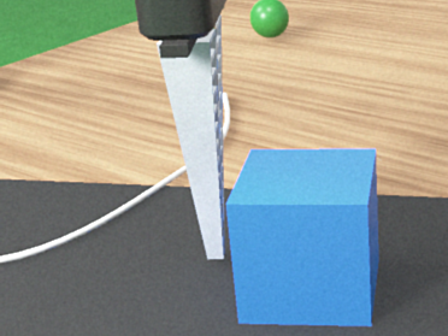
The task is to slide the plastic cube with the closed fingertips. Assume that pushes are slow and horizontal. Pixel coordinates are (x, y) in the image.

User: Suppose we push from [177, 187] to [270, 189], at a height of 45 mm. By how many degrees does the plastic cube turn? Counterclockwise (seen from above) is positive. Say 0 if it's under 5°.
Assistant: -10
